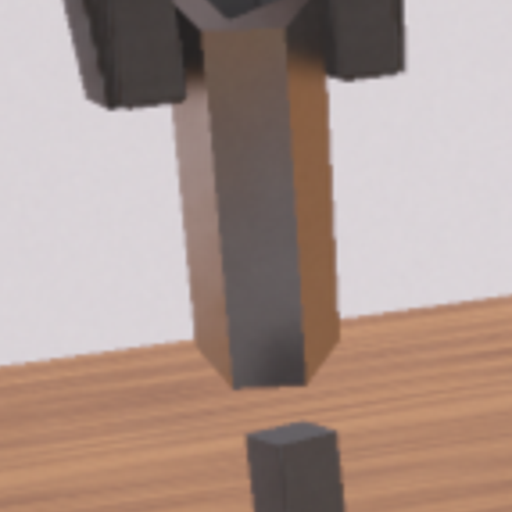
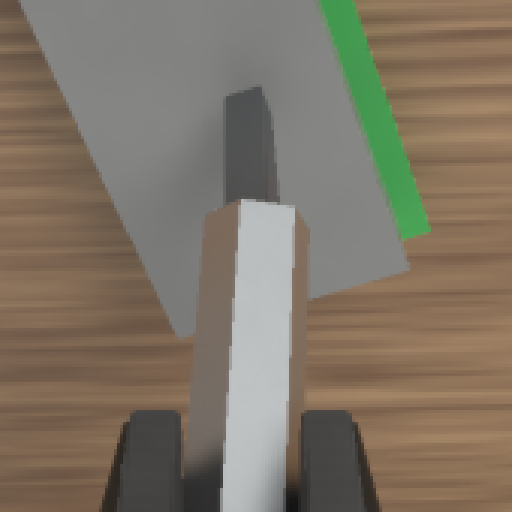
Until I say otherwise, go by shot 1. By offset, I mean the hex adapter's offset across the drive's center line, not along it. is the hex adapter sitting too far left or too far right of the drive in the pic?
too far left
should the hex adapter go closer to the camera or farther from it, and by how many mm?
closer to the camera, 7.4 mm
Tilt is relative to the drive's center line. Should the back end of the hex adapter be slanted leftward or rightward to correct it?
It should be slanted leftward.
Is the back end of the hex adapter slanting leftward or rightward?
It slants rightward.
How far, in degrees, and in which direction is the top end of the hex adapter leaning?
2° to the right
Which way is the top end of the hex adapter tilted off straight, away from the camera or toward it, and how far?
Toward the camera, 33 degrees
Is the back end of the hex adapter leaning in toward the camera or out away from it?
toward
